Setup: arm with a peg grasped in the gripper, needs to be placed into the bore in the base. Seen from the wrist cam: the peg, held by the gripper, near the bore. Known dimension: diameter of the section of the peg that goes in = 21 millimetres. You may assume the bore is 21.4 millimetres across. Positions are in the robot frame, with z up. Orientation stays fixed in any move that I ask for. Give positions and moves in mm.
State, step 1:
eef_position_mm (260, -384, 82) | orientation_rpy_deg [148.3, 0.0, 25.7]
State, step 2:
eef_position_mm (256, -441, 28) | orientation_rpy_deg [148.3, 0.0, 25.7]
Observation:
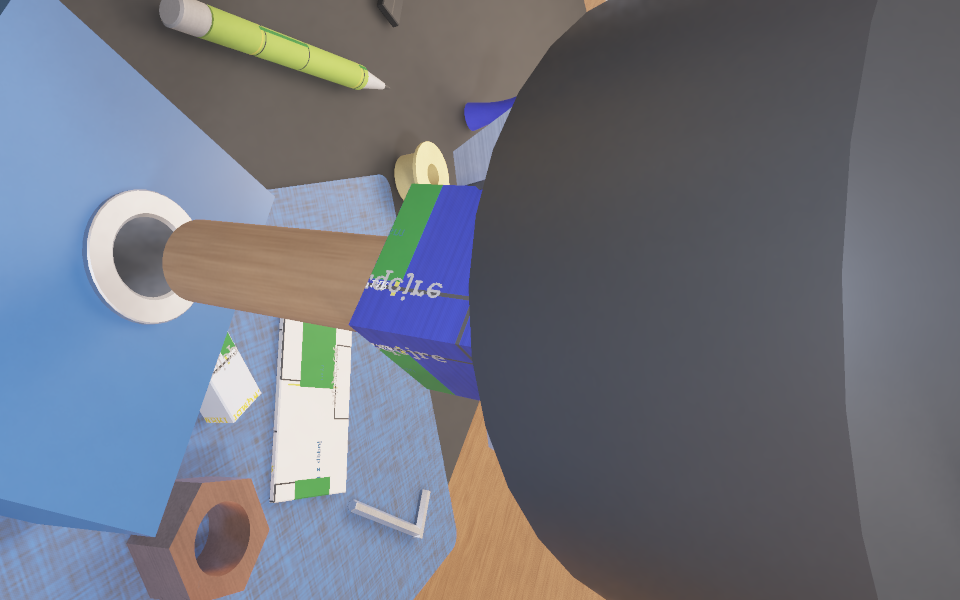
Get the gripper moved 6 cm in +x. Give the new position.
(316, -441, 28)
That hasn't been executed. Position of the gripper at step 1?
(260, -384, 82)
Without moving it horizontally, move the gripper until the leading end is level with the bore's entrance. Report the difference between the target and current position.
(0, 0, -17)
